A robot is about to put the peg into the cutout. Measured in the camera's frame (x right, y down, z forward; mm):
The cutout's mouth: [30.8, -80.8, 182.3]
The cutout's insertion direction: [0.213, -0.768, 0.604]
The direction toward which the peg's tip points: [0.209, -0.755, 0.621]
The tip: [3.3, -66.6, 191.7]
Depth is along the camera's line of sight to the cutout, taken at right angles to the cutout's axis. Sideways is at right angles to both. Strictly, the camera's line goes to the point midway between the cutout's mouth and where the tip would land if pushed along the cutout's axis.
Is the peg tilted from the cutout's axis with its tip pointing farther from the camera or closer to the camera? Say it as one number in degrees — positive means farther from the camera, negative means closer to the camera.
1.3
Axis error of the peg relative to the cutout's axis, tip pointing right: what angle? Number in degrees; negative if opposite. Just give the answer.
0.0
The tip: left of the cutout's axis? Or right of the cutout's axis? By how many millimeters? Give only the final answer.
left, 22.0 mm
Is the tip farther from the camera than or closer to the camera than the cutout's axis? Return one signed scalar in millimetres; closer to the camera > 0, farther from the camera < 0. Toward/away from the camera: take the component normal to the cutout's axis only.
-20.9
